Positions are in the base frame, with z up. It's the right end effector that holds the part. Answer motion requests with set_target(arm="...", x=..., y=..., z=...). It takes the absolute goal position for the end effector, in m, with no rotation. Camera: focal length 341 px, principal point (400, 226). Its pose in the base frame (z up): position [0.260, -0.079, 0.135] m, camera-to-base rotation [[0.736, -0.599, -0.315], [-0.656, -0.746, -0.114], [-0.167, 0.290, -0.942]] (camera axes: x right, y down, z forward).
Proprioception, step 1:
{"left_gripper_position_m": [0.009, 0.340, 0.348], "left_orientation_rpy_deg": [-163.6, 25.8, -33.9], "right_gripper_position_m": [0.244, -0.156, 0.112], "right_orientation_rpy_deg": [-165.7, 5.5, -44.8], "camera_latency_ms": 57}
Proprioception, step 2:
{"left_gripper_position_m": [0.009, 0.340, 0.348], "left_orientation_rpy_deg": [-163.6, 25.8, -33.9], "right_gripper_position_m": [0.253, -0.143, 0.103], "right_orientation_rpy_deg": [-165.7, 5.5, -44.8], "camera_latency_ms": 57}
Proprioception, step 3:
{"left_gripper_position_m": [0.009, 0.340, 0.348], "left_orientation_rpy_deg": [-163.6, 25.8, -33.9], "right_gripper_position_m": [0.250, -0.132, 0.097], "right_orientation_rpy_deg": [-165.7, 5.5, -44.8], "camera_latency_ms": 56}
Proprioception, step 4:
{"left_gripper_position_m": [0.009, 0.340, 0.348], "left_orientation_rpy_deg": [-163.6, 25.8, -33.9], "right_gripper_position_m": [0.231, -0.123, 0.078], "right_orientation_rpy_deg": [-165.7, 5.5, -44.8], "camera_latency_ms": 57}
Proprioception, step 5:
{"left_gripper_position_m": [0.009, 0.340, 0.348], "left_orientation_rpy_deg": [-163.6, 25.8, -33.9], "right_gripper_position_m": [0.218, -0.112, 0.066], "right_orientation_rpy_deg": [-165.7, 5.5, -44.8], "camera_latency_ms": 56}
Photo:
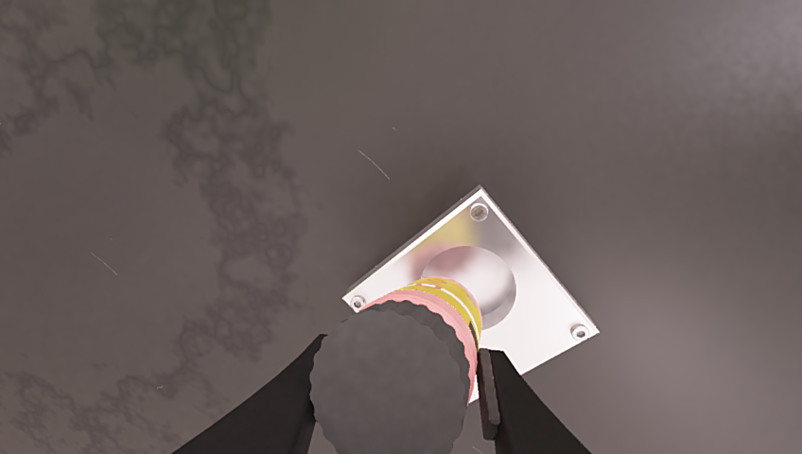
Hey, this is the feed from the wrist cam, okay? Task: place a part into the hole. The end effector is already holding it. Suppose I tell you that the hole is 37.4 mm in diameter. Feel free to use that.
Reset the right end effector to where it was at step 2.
set_target(arm="right", x=0.253, y=-0.143, z=0.103)

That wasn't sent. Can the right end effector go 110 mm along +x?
set_target(arm="right", x=0.328, y=-0.112, z=0.066)

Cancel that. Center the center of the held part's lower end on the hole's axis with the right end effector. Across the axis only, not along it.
set_target(arm="right", x=0.228, y=-0.116, z=0.066)
